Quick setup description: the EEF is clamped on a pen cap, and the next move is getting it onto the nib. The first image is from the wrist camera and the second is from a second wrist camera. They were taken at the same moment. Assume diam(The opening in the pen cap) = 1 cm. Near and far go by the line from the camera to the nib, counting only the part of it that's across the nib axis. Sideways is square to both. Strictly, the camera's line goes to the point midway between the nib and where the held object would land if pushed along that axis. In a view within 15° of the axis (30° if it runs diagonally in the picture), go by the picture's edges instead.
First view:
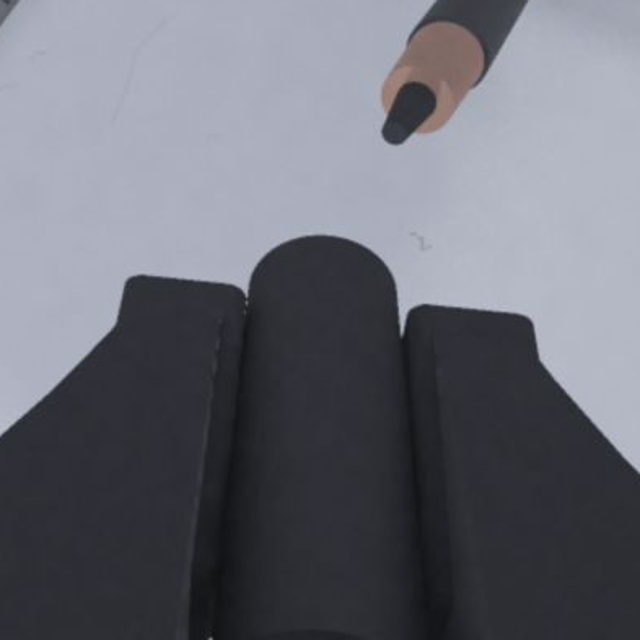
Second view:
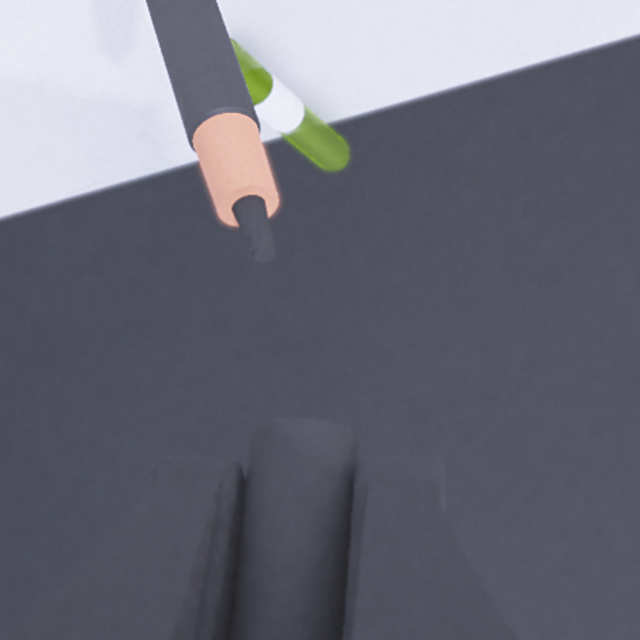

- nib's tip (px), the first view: (394, 133)
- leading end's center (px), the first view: (322, 293)
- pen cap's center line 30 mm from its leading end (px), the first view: (319, 630)
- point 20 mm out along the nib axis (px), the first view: (326, 232)
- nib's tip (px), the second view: (265, 256)
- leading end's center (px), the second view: (305, 441)
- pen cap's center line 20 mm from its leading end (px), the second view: (290, 622)
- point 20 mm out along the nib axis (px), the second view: (308, 389)
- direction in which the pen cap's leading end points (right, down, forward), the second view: [0.00, -0.83, 0.55]
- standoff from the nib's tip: 0.027 m
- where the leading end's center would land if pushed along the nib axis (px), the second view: (246, 255)
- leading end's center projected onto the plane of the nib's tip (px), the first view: (412, 148)
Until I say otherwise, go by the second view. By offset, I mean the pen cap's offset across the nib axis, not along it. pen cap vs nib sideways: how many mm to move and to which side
2 mm, right
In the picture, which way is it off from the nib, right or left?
left
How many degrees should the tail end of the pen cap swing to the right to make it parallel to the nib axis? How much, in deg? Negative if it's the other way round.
20
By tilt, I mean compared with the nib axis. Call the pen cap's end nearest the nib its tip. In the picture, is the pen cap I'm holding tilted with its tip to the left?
No
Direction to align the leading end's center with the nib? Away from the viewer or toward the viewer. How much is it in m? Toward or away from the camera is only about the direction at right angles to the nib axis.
away, 0.001 m
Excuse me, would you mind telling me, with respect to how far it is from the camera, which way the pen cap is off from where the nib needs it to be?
Too near the camera
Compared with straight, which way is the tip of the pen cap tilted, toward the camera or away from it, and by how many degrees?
Away from the camera, 2°
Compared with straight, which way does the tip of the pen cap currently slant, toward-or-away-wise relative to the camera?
Away from the camera
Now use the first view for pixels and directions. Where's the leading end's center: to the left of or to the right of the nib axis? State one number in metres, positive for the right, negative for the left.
0.002
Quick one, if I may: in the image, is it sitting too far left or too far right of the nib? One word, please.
right
